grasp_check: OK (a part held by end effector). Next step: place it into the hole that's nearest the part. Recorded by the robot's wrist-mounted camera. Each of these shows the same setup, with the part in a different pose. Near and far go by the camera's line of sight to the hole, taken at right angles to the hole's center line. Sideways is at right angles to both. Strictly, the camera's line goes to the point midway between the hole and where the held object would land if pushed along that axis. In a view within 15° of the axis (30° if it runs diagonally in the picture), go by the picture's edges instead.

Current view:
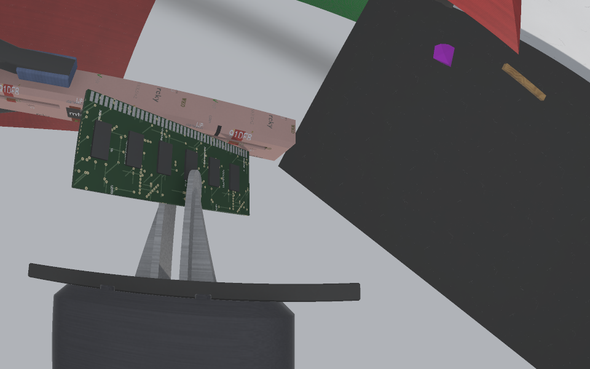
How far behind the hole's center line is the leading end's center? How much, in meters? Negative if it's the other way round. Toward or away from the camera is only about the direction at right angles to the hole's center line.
-0.0162
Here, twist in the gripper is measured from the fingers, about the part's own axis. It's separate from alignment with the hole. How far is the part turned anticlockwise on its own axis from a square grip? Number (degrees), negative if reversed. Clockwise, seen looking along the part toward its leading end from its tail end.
29
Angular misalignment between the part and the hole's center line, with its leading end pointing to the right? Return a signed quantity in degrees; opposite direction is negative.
-5
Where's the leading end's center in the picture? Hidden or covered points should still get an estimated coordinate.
(182, 125)

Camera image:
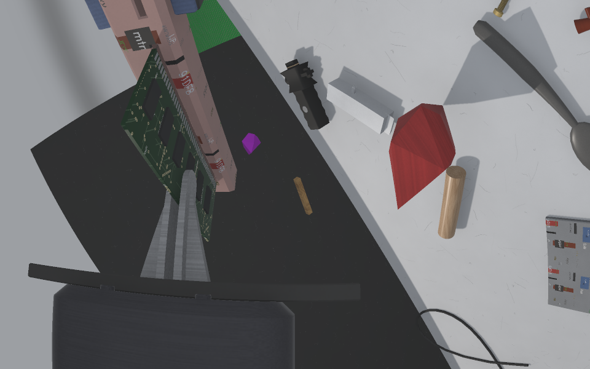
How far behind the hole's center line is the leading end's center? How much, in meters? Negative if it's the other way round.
0.0003
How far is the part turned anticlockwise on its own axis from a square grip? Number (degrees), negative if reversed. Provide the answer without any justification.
2
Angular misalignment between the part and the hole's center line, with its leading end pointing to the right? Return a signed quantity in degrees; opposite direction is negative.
0
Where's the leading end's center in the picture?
(190, 131)
